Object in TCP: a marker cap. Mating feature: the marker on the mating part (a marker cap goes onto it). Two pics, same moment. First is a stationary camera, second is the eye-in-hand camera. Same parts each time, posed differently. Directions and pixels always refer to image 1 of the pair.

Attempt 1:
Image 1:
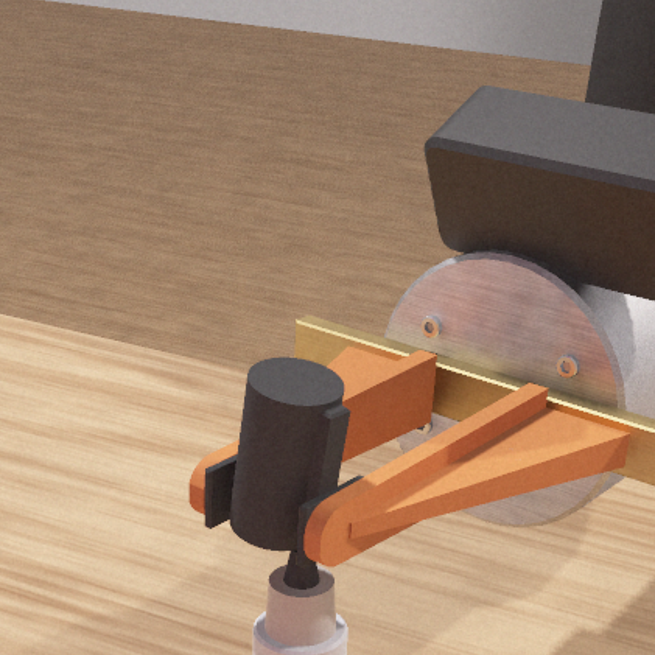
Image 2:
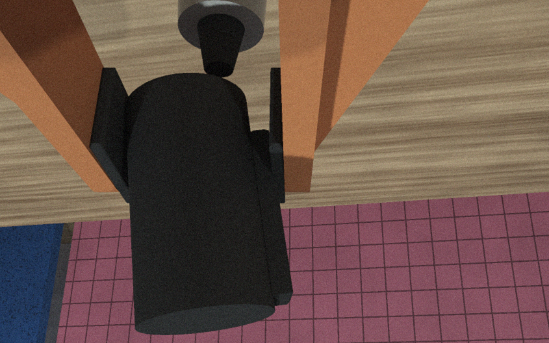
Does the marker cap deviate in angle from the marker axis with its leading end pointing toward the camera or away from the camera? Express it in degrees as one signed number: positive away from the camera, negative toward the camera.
5

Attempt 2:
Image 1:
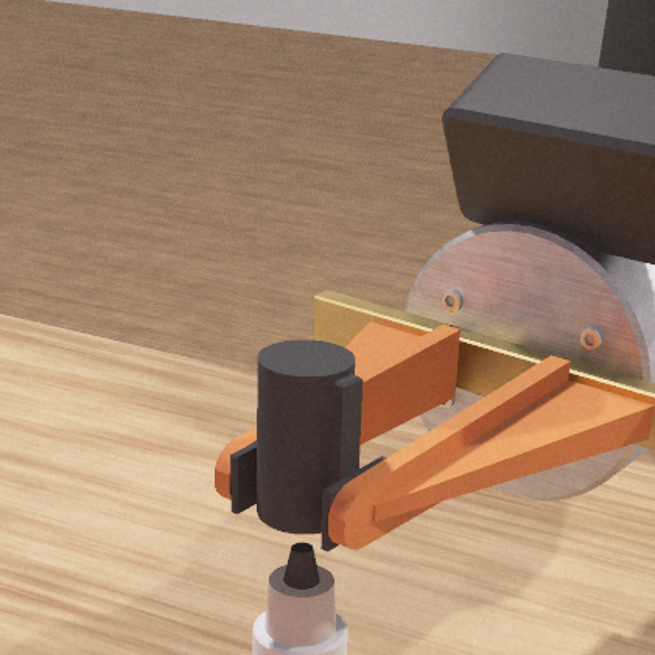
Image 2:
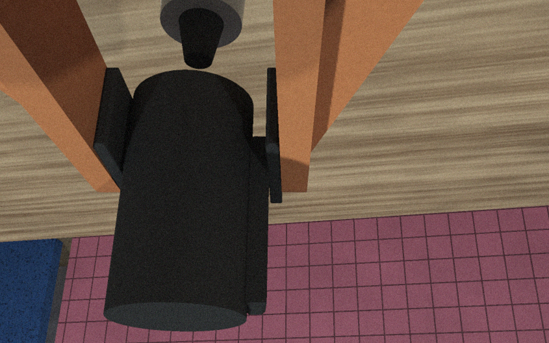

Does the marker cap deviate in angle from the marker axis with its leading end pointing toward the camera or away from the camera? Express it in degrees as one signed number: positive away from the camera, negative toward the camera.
0
